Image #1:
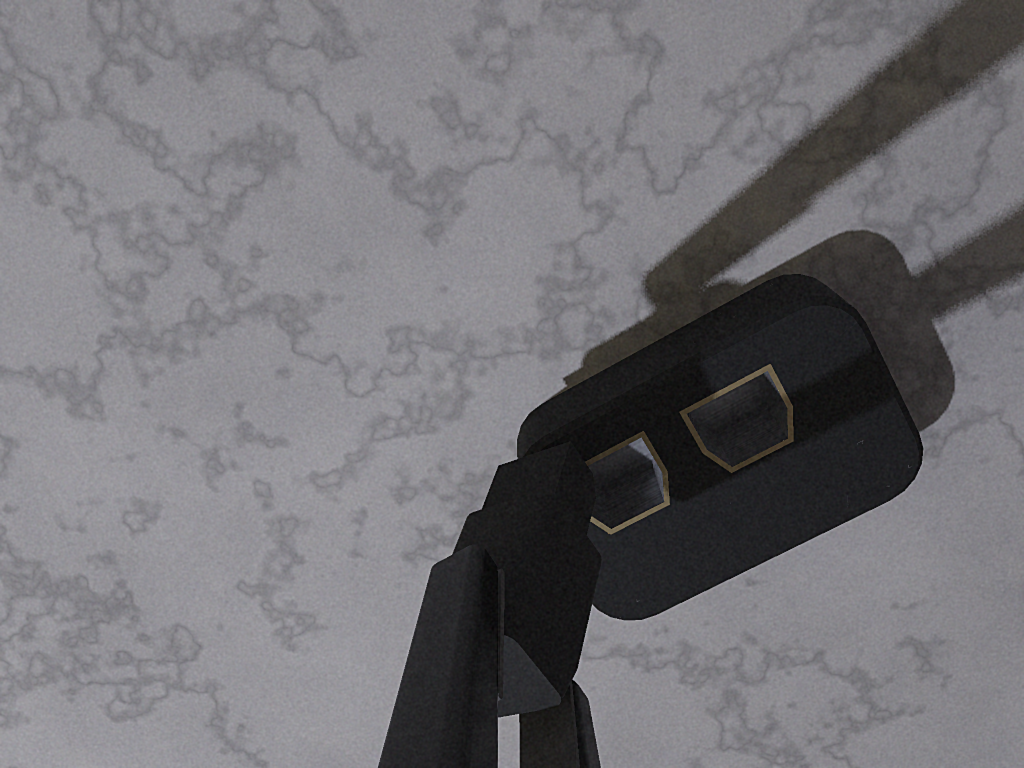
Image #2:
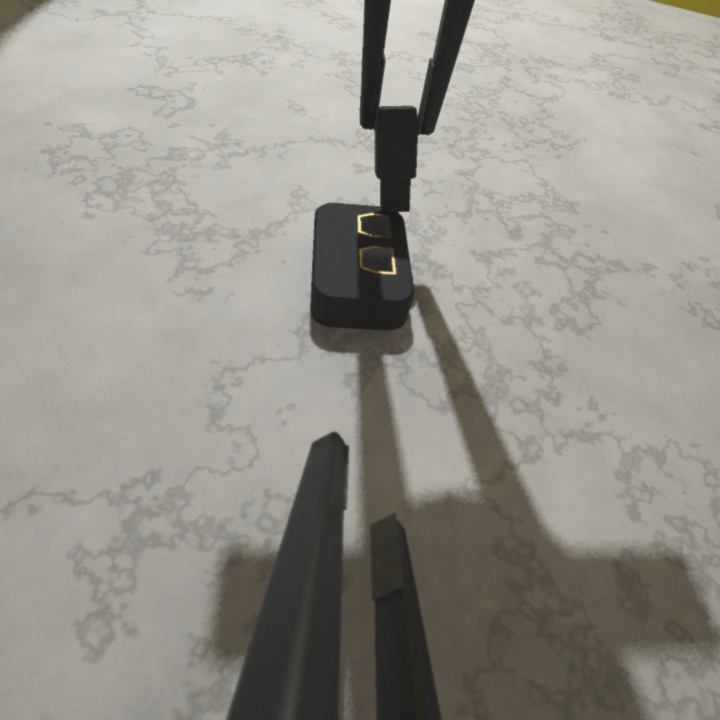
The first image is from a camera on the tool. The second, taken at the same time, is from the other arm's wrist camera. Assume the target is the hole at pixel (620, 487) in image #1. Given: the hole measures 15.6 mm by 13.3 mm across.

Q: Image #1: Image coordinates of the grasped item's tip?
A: (552, 478)
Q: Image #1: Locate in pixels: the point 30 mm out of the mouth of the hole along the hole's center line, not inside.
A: (641, 576)
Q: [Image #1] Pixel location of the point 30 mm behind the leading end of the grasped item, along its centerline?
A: (511, 610)
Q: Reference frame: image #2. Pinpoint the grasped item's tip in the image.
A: (394, 208)
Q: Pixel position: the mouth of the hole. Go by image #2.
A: (374, 225)
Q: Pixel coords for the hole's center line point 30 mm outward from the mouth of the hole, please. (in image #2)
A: (384, 165)
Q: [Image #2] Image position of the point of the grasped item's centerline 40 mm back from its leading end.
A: (396, 113)
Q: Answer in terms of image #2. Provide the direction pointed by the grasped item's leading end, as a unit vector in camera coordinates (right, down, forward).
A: [0.02, 0.85, 0.52]
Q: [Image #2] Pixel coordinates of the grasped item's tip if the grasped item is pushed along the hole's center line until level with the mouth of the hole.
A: (392, 215)
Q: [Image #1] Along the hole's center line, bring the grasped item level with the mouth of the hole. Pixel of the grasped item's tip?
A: (551, 468)
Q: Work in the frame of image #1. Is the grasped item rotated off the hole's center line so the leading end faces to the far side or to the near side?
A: near side
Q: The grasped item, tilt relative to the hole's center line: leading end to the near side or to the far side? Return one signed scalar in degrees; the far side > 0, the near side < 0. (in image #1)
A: -14
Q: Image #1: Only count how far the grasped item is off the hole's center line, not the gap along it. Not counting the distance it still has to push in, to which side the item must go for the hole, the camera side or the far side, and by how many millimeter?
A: To the far side, 6 mm.
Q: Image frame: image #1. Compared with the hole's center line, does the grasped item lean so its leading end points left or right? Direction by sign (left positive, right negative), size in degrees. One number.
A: -16
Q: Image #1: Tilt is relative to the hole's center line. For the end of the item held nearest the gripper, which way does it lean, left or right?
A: left
